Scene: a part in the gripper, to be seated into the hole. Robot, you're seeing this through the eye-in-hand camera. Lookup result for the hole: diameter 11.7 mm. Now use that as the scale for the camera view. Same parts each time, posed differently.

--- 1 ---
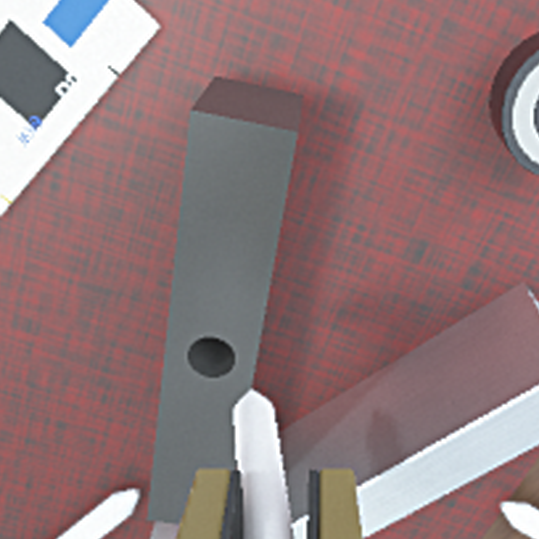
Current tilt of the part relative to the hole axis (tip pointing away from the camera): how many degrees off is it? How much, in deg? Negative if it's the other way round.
5
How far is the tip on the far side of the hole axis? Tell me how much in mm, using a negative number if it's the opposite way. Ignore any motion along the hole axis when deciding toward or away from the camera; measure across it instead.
0.6
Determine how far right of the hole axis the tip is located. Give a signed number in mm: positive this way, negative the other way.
11.1
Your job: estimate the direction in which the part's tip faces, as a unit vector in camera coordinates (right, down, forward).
[-0.16, -0.46, 0.87]

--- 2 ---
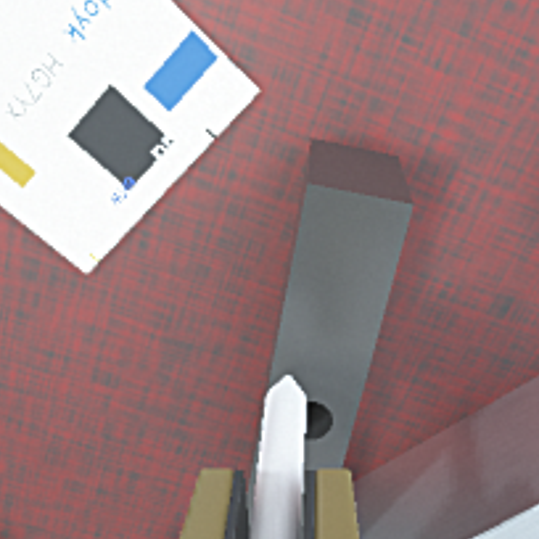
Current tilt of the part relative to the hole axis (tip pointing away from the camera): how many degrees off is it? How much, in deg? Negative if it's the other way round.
-4
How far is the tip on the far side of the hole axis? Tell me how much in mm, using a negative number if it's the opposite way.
-13.0
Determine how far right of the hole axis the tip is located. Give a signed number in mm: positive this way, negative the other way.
-5.7
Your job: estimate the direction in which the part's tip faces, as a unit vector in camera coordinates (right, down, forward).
[0.00, -0.55, 0.84]
